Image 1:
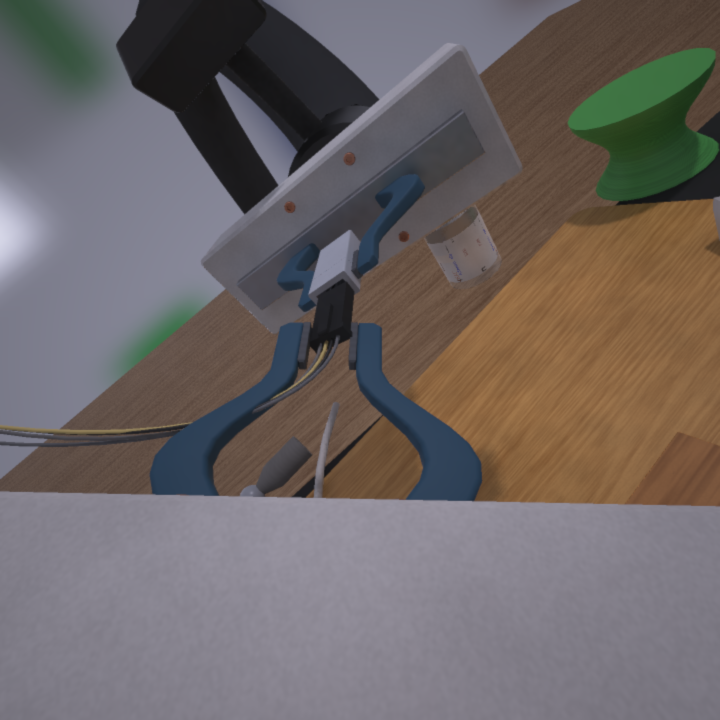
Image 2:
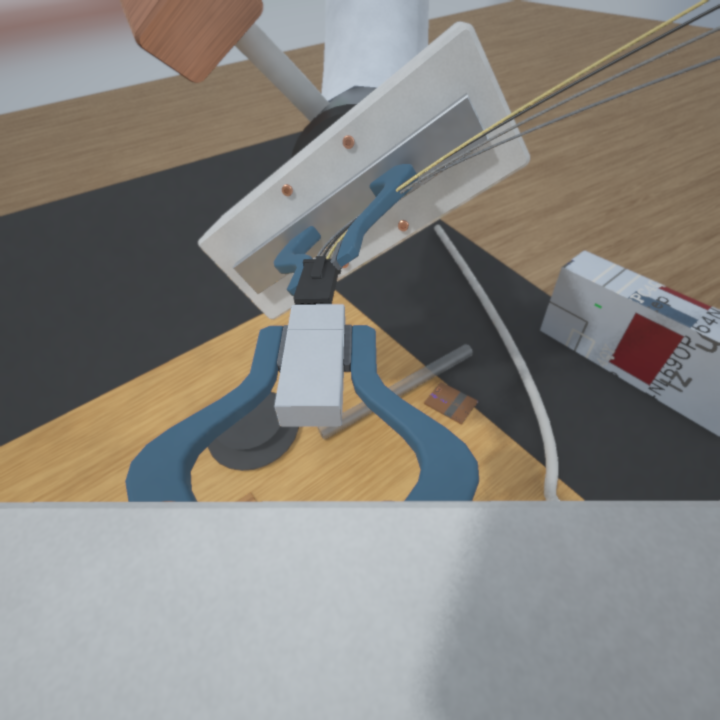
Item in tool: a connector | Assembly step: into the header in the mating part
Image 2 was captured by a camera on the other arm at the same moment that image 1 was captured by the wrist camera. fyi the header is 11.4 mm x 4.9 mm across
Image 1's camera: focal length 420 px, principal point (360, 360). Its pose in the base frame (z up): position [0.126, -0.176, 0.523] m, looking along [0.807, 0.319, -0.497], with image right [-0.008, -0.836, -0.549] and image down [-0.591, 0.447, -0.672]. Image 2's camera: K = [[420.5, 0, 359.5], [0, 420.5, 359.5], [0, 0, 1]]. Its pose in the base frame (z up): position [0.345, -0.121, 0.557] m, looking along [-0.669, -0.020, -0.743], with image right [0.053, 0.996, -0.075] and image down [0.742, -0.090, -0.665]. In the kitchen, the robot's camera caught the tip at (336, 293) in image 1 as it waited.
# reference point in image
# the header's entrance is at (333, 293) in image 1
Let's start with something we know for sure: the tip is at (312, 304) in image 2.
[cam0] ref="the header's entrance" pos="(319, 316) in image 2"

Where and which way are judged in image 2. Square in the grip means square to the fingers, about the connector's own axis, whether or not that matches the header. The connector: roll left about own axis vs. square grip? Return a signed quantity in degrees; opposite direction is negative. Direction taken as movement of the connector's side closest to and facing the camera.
-32
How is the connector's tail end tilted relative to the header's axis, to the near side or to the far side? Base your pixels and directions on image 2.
far side
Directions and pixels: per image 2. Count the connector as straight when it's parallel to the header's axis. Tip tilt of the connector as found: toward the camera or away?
As found, the tip is tilted 4° toward the camera.
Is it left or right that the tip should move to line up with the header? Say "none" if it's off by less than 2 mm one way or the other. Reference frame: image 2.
right
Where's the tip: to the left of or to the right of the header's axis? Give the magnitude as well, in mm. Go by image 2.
2.5 mm left
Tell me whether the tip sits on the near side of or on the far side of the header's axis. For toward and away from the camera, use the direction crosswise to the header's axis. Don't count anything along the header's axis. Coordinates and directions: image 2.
near side
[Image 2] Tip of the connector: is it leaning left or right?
Left.
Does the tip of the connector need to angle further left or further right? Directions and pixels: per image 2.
Further right
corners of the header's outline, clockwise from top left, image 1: (316, 296), (342, 278), (352, 289), (325, 306)
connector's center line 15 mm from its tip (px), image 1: (332, 323)
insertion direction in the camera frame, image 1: [0.04, -0.61, 0.79]
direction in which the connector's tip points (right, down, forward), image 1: [0.05, -0.70, 0.71]
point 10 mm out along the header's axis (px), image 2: (321, 294)
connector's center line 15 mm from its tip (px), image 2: (319, 277)
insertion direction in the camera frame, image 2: [0.00, 0.75, -0.67]
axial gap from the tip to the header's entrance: 4.3 mm
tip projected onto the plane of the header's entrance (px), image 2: (310, 313)
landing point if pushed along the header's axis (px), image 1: (337, 286)
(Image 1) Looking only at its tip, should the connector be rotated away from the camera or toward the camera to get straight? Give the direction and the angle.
Away from the camera, 6°
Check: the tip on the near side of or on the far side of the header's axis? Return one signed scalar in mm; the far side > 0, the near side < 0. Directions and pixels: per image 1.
-2.5
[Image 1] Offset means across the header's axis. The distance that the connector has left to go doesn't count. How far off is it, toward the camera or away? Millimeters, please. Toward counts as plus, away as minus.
+2.5 mm
